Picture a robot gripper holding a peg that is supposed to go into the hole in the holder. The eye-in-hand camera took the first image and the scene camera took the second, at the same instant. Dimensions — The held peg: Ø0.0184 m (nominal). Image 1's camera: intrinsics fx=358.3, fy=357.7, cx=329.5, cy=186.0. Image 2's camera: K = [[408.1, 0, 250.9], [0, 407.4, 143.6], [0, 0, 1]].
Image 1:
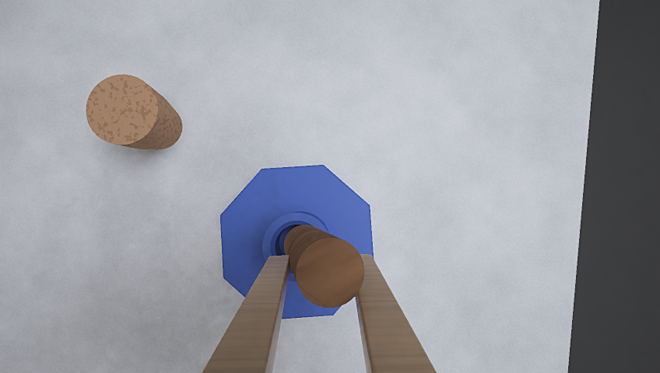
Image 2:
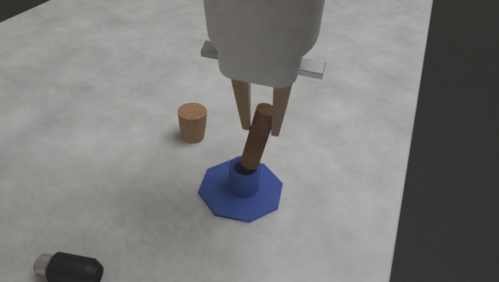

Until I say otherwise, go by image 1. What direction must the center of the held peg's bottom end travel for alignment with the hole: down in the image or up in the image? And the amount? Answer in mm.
Down, 1 mm

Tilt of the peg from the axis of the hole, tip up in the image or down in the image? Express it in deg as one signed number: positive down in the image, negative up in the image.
0

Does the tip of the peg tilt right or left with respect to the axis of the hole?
Left

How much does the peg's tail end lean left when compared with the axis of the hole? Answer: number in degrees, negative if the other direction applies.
-9

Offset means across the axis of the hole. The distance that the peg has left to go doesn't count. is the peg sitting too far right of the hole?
yes
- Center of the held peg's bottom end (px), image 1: x=304, y=245
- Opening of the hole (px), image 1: x=296, y=247
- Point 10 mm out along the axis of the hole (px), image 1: x=295, y=249
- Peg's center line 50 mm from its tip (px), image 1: x=321, y=262
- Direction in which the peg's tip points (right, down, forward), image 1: [-0.17, 0.05, 0.98]
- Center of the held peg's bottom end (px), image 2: x=249, y=162
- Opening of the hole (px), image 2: x=245, y=166
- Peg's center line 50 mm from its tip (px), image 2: x=262, y=124
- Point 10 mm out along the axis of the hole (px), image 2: x=245, y=159
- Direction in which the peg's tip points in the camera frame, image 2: [-0.23, 0.72, 0.66]
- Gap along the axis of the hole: 5 mm
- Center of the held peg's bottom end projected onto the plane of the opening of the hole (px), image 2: x=249, y=166
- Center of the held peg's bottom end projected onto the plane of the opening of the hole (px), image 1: x=305, y=244
